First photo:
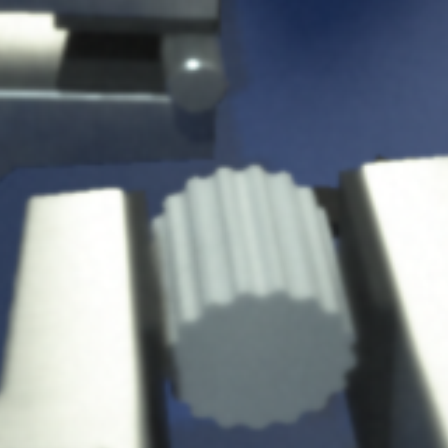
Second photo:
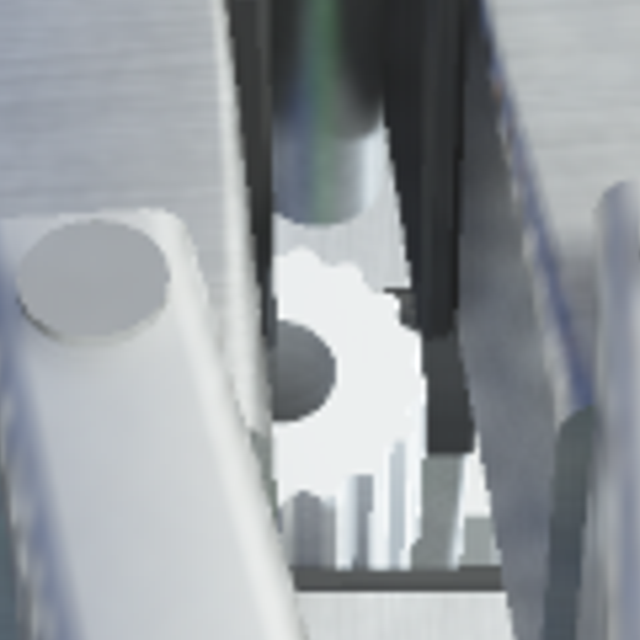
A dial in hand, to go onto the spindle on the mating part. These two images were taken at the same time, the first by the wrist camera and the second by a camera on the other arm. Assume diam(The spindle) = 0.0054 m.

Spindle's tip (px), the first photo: (197, 89)
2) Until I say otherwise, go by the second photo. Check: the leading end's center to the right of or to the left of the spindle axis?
Left
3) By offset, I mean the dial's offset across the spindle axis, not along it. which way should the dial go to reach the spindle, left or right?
right
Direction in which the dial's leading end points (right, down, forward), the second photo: [-0.08, -0.66, -0.74]
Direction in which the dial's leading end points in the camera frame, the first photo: [-0.05, -0.64, 0.77]
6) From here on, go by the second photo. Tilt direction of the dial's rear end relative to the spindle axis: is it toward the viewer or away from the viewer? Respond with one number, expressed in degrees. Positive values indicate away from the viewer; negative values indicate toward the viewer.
0.0
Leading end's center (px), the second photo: (276, 371)
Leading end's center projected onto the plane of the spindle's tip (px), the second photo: (271, 150)
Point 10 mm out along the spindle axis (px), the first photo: (208, 158)
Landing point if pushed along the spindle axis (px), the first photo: (215, 105)
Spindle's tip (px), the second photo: (318, 178)
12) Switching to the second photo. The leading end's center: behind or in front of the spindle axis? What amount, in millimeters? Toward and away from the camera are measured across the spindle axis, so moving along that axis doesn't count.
Behind, 1.5 mm
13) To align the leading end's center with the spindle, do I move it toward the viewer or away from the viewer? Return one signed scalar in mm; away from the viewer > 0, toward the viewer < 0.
-1.5
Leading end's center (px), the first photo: (238, 236)
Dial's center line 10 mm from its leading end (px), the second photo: (278, 476)
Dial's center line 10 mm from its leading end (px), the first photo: (253, 322)
